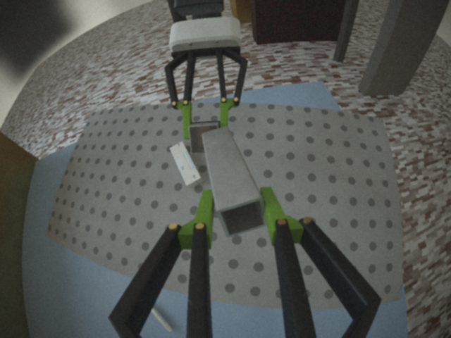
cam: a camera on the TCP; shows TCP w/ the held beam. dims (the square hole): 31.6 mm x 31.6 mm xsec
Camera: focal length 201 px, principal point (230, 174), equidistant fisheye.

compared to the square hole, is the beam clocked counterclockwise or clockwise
counterclockwise
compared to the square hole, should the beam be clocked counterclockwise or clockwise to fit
clockwise
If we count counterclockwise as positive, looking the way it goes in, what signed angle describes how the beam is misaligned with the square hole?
12°
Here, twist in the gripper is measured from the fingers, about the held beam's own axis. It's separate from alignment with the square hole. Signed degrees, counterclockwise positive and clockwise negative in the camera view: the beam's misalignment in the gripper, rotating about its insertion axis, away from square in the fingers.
11°
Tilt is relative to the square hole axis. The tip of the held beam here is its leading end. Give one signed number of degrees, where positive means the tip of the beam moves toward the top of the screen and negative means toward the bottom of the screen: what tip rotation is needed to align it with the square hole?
-13
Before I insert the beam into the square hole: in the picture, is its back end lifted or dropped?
Dropped
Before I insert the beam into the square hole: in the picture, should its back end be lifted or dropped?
Lifted
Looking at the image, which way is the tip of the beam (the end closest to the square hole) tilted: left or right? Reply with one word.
left
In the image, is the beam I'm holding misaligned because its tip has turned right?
No
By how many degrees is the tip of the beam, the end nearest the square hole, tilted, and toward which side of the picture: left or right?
12° to the left
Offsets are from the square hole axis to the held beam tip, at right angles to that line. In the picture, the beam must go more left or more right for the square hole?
More left
